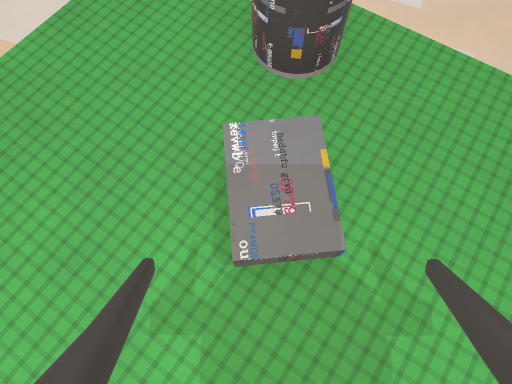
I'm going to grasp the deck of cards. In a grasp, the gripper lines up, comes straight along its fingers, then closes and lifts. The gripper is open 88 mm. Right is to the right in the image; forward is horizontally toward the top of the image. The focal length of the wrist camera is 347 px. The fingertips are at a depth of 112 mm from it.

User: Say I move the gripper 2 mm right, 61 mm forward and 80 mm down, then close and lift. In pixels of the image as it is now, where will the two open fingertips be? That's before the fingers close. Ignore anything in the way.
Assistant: (205, 187) and (350, 188)

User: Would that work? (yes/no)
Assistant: yes

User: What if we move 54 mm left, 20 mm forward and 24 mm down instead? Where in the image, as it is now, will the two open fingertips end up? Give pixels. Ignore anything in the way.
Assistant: (45, 228) and (259, 228)

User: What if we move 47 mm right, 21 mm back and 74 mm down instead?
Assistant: (284, 334) and (461, 334)
